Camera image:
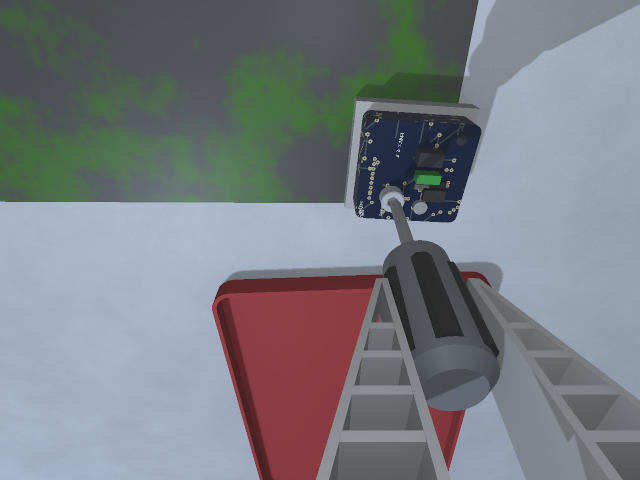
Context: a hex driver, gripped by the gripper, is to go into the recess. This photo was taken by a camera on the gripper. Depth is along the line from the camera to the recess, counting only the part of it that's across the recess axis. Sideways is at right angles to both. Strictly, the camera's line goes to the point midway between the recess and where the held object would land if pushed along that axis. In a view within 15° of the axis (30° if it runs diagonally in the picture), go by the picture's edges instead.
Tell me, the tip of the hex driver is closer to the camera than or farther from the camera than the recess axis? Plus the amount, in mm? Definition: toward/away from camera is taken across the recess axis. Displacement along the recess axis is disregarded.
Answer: 2.9 mm closer
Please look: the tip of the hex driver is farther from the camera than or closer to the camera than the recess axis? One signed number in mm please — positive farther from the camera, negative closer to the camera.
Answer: -2.9
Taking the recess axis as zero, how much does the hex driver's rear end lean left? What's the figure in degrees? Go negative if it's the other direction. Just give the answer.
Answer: 1
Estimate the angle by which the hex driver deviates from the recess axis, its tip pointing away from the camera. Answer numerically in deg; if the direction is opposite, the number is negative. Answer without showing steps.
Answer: 1
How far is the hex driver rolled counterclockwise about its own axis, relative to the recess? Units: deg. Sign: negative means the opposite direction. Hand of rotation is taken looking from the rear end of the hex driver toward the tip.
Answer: 4
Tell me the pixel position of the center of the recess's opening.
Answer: [393, 202]
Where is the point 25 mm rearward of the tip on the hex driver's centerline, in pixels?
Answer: [406, 238]
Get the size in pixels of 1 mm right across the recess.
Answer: 2.5
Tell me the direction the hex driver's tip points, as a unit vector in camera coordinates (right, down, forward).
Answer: [0.03, -0.52, 0.86]
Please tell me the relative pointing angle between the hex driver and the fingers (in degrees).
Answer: 2
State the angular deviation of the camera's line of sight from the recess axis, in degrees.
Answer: 29
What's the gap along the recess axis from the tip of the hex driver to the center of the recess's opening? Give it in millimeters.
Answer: 7.1 mm
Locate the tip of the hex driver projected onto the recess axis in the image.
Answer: [396, 210]
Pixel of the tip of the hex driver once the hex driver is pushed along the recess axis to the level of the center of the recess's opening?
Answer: [392, 196]
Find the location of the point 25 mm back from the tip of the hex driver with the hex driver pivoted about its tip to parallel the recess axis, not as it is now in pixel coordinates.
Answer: [408, 239]
